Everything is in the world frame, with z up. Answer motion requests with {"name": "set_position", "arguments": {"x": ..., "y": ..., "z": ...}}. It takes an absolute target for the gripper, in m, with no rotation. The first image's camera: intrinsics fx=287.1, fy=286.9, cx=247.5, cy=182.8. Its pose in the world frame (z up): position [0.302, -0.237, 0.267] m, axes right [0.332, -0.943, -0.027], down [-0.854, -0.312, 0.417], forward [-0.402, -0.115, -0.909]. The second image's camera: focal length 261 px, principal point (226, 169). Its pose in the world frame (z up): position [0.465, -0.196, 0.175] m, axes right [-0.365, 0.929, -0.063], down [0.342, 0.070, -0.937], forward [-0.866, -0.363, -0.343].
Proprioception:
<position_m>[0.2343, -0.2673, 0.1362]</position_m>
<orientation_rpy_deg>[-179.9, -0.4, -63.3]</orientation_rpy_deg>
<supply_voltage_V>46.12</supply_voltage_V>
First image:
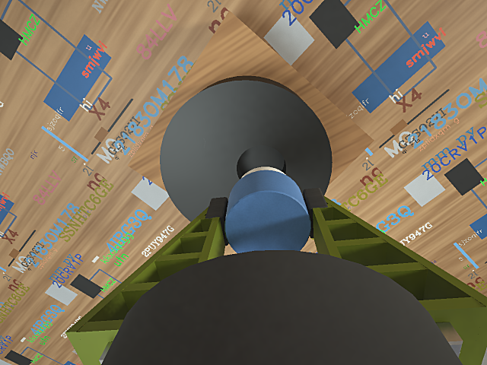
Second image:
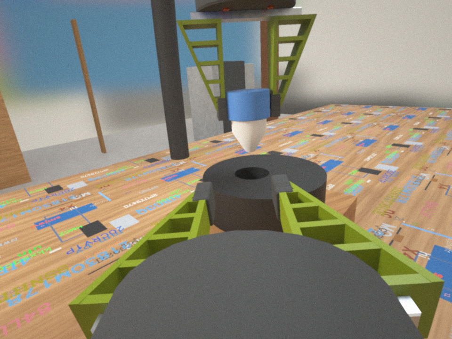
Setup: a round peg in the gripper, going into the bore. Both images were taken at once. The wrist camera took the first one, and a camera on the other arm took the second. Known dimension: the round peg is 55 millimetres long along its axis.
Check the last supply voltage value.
46.12 V

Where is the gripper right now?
[0.2343, -0.2673, 0.1362]
